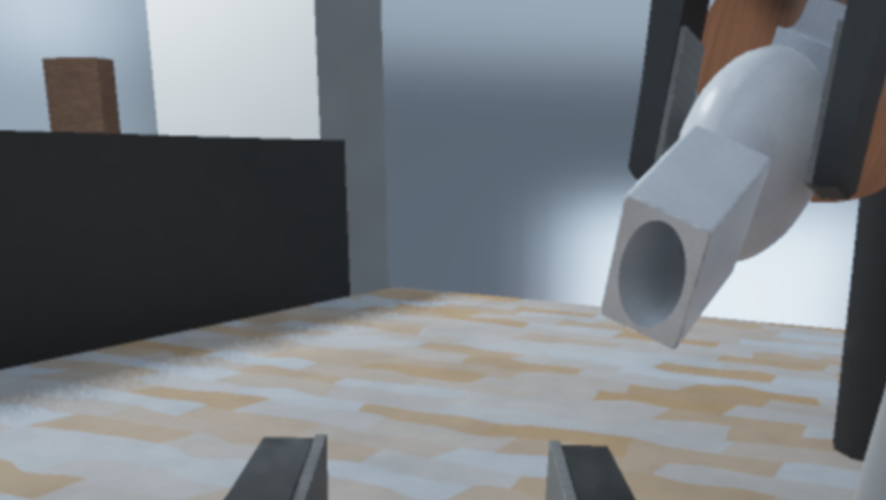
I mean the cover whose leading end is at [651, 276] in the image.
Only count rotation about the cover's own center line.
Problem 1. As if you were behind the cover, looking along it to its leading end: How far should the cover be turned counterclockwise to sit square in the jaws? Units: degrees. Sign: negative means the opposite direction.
-23
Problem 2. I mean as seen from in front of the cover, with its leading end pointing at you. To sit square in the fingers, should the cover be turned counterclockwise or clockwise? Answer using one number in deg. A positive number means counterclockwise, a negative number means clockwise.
23
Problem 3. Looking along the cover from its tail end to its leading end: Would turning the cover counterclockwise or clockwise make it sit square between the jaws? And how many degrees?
23° clockwise
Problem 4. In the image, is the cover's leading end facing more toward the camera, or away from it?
toward
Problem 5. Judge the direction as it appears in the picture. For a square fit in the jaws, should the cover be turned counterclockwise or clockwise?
counterclockwise
